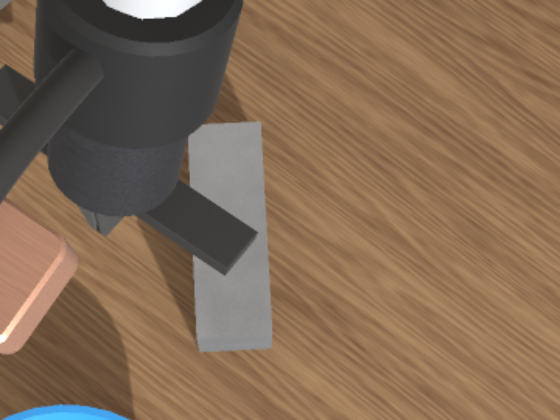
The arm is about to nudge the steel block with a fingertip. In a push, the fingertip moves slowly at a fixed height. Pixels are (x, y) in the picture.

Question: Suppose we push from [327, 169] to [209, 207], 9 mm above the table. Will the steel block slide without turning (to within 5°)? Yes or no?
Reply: No

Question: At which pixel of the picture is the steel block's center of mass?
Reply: [229, 238]

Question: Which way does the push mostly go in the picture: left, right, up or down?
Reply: left
